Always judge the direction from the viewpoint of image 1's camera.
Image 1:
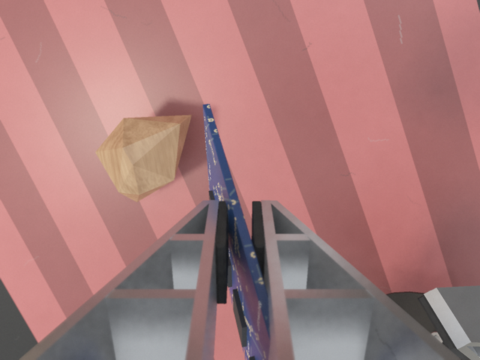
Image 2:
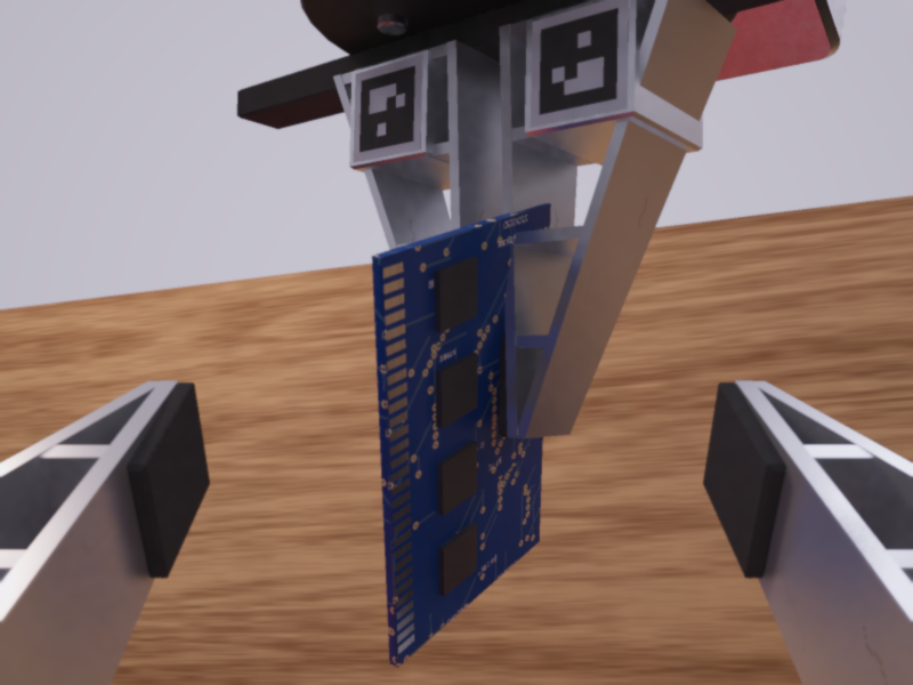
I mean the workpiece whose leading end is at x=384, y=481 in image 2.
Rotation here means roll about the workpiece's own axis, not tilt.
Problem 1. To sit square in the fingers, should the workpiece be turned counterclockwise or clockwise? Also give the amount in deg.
clockwise, 13°
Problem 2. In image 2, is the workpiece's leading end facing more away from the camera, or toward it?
toward
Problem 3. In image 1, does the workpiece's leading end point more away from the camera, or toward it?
away
